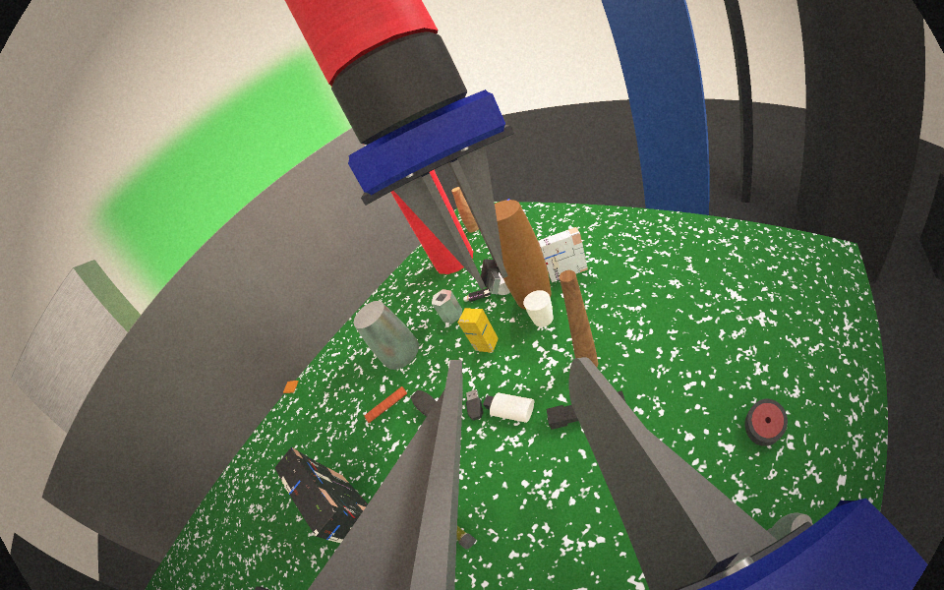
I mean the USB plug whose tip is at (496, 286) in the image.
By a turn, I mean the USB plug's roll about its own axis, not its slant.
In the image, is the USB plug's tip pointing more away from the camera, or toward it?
toward

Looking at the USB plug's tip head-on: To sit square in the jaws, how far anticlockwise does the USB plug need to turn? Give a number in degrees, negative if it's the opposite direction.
32
